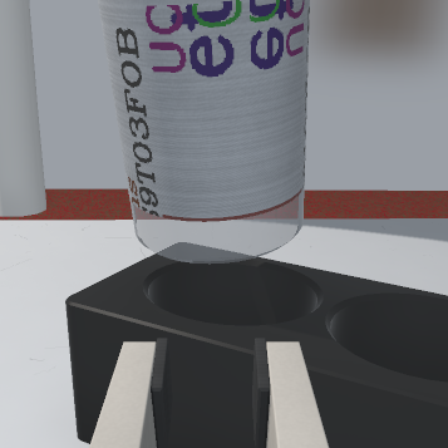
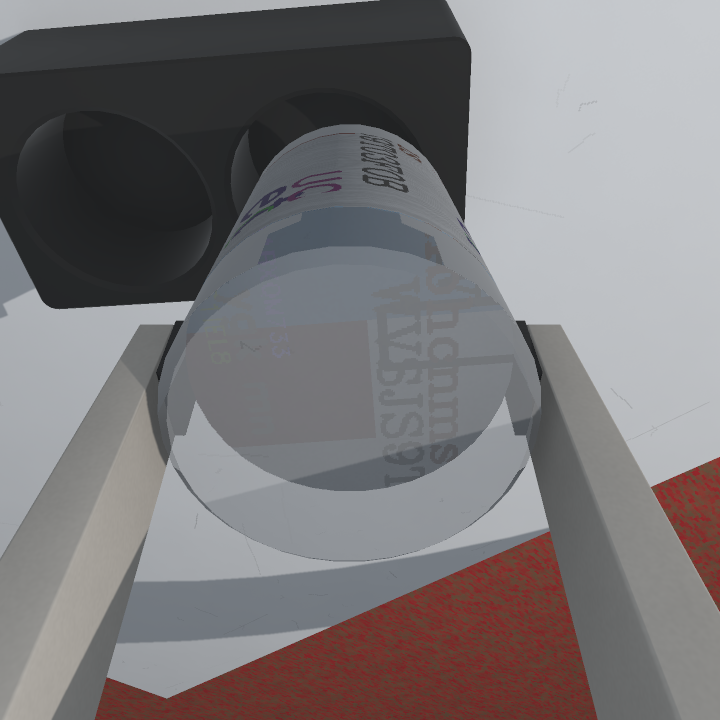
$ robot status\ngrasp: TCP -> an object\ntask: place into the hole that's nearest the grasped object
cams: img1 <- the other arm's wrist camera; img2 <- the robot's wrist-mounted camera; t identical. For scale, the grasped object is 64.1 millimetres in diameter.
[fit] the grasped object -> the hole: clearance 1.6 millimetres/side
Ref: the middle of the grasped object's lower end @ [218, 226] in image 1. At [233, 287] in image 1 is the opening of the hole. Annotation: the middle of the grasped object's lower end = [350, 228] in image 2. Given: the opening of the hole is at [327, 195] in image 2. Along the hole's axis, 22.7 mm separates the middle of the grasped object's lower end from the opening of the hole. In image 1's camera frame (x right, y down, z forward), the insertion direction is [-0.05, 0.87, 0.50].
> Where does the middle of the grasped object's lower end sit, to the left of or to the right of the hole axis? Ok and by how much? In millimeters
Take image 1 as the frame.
7 mm left
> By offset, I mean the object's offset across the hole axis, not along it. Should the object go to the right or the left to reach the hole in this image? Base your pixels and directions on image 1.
The right
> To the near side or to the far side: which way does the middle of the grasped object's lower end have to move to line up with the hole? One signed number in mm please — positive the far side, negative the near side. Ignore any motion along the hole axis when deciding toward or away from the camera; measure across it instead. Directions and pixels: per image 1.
-5
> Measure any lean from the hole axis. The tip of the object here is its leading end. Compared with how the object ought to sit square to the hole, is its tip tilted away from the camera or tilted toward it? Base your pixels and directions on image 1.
Away from the camera
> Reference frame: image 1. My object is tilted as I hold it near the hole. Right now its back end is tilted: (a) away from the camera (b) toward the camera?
b
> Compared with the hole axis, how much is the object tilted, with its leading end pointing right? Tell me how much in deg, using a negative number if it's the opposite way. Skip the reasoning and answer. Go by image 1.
+6
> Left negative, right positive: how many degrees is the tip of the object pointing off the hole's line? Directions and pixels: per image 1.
6°
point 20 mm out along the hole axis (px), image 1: [236, 237]
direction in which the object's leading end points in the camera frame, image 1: [0.06, 0.78, 0.63]
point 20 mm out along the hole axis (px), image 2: [324, 222]
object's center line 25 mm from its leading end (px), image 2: [350, 256]
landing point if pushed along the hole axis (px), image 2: [351, 197]
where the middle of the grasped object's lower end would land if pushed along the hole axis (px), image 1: [216, 282]
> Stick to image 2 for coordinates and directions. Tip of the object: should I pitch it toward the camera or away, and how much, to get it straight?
Toward, 11°
